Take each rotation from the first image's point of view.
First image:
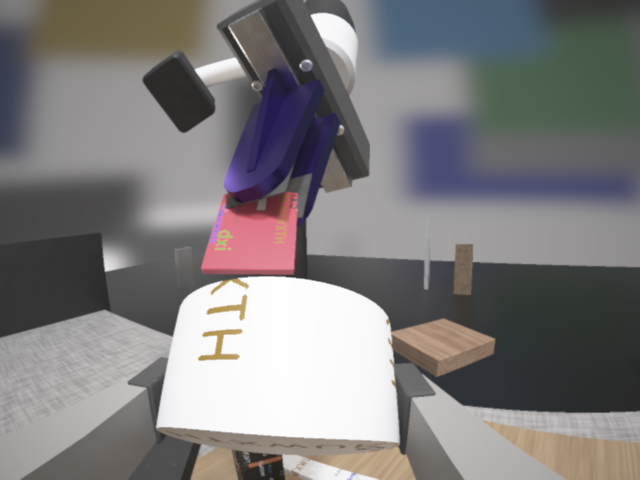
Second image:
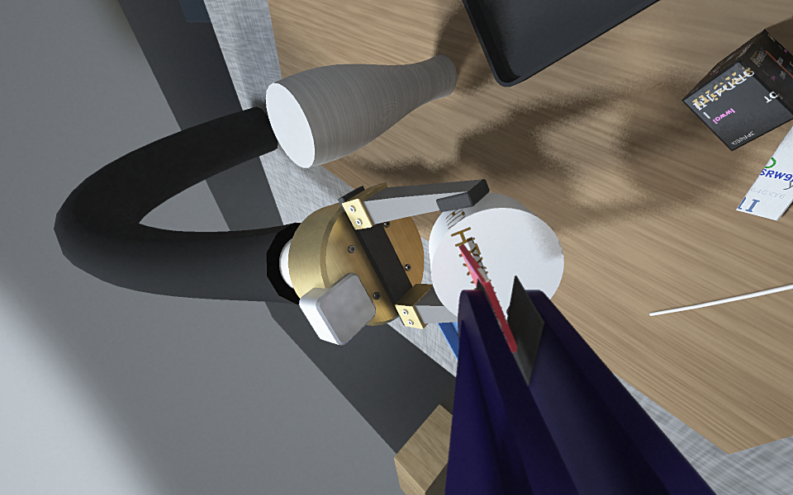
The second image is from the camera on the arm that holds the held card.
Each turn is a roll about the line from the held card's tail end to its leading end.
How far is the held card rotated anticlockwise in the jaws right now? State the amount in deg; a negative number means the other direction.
-24.6
